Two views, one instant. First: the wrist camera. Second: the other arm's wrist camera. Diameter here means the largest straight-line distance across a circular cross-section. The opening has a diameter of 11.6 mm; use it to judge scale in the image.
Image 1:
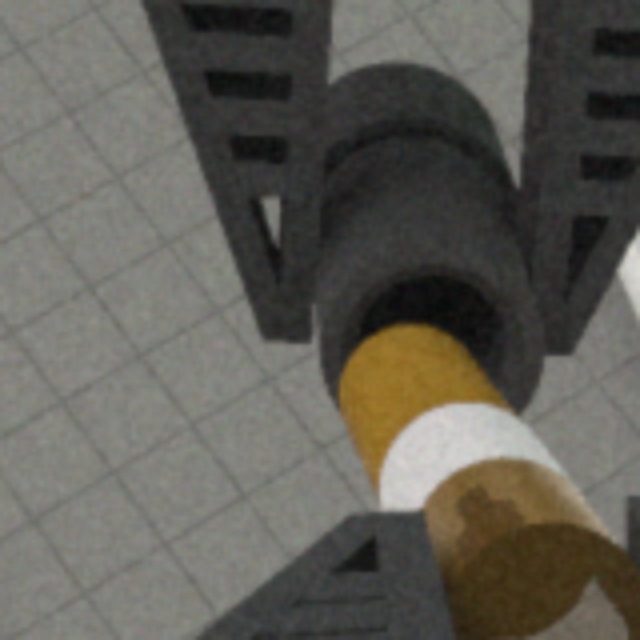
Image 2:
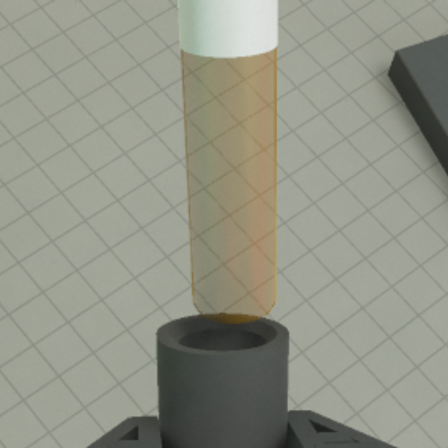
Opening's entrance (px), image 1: (433, 352)
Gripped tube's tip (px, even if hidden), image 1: (409, 394)
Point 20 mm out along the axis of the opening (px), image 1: (452, 448)
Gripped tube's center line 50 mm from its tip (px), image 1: (503, 550)
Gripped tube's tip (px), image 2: (234, 306)
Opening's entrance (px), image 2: (222, 332)
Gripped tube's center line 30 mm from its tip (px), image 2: (229, 73)
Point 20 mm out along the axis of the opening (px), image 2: (222, 177)
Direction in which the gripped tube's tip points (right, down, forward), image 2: [0.02, 0.83, 0.55]
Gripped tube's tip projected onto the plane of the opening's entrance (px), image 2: (234, 326)
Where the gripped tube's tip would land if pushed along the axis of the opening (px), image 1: (407, 381)
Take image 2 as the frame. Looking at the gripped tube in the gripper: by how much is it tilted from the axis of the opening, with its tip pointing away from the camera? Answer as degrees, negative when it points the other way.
10
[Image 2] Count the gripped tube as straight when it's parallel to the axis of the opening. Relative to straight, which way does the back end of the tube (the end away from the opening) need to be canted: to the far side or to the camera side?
Far side
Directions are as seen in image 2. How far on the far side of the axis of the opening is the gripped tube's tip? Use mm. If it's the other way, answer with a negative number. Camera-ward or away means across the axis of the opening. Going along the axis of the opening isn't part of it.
2.6
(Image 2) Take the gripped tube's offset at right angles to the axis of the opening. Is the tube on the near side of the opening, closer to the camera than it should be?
No
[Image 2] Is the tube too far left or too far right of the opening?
right
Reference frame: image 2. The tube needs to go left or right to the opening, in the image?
Left
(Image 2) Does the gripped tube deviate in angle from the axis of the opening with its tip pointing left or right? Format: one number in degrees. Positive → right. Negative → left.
1
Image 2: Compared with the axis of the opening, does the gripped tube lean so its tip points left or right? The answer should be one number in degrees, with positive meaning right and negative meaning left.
1
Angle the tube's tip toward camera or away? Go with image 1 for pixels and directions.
toward
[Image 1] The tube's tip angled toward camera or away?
away
